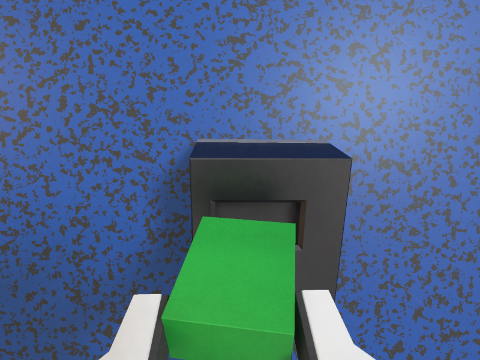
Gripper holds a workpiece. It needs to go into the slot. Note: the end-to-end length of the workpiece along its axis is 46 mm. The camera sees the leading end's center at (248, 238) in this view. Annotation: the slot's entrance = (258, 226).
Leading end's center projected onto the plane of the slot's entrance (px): (246, 219)
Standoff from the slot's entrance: 17.9 mm
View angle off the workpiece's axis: 41°
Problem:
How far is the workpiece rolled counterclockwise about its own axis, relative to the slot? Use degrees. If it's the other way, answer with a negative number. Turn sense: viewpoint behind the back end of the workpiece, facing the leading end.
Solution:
1
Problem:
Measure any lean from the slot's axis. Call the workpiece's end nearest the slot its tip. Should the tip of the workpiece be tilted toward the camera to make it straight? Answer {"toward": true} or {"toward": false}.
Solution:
{"toward": false}
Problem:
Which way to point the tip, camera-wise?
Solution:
Away from the camera.
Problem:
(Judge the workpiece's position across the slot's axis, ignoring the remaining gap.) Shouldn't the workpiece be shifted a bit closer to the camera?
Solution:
No
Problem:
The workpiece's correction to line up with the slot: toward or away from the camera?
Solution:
Away
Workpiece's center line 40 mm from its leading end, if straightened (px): (256, 306)
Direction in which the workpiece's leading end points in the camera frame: [0.15, -0.51, 0.85]
